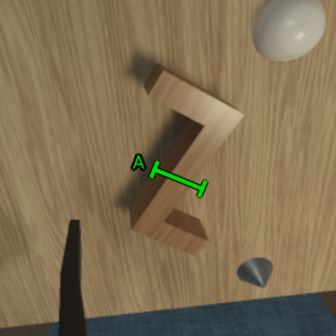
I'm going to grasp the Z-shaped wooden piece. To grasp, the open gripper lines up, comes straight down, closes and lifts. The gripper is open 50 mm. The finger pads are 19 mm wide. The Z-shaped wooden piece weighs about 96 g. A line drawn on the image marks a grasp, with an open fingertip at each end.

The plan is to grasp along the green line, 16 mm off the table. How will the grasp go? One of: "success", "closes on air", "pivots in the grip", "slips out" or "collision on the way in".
success
